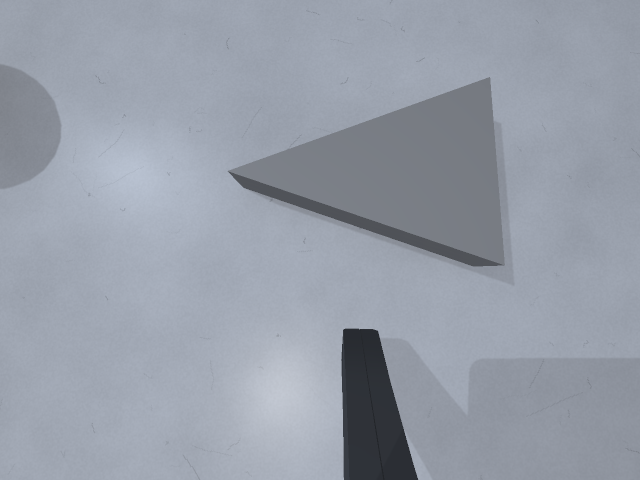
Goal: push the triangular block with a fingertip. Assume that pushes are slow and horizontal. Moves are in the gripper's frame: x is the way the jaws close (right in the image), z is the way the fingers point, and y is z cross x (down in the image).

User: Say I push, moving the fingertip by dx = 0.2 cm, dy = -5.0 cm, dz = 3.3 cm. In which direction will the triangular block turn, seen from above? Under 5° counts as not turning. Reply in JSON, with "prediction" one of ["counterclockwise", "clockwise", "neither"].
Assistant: {"prediction": "clockwise"}

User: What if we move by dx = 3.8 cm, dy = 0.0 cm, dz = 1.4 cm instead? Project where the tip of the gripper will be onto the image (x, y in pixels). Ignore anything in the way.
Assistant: (474, 311)

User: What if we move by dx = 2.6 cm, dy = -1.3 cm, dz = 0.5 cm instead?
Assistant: (455, 293)

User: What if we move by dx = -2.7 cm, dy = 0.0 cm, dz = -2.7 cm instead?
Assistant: (233, 440)
